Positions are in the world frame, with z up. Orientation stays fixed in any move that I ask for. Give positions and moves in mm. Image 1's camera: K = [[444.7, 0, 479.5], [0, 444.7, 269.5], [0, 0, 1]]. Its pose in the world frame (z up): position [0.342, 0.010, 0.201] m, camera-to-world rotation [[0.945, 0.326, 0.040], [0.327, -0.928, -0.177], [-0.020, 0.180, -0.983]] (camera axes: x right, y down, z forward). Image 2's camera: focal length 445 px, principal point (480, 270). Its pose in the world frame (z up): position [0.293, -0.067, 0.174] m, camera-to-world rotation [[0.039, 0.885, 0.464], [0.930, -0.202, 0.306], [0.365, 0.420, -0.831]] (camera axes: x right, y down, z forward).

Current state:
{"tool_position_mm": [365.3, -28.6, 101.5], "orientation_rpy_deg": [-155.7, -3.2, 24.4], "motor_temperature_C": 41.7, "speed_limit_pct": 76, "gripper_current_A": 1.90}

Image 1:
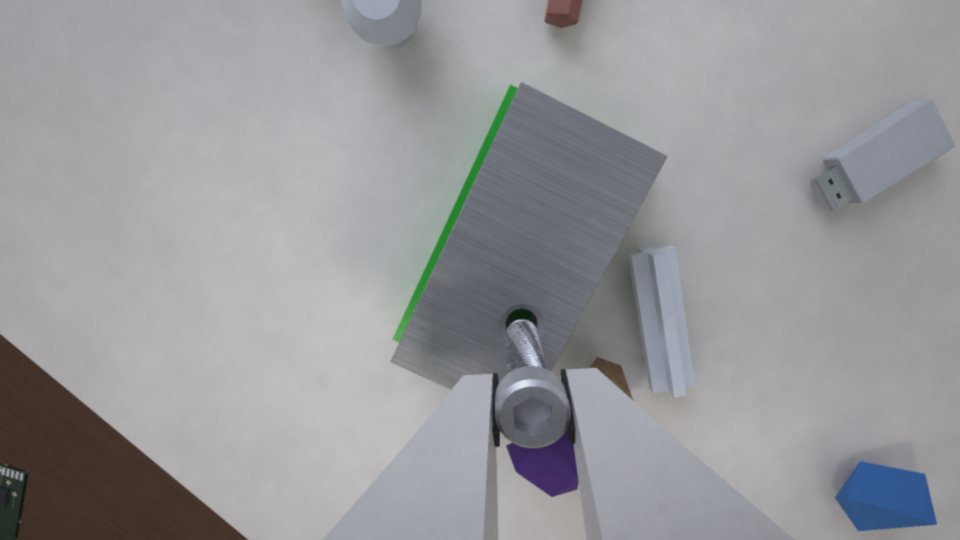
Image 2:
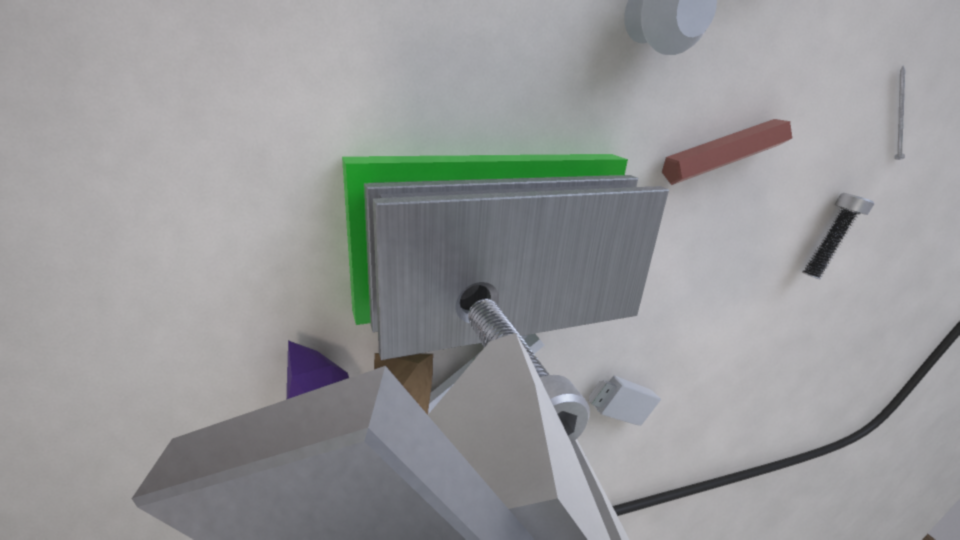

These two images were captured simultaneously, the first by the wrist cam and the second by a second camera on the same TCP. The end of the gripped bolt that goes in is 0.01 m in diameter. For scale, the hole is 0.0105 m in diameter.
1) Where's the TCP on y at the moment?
-28.6 mm
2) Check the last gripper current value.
1.90 A
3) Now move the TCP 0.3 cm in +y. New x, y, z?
[365.3, -25.6, 101.5]
